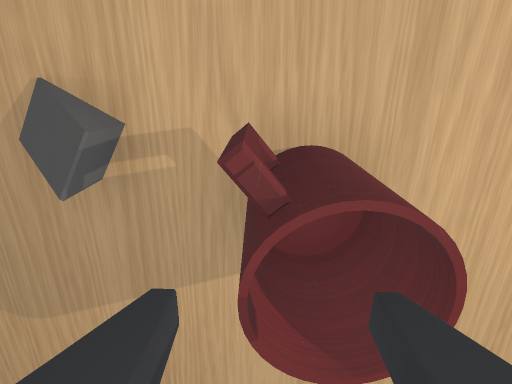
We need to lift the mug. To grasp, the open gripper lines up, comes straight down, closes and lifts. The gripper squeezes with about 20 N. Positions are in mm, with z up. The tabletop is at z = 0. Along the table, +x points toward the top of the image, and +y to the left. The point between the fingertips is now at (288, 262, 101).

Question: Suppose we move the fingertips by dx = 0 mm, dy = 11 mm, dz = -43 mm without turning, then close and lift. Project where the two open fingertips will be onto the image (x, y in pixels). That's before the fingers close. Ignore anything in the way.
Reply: (179, 240) and (313, 242)

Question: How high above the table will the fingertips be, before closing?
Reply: 58 mm

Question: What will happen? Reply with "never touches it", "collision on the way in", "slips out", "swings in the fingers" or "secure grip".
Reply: secure grip
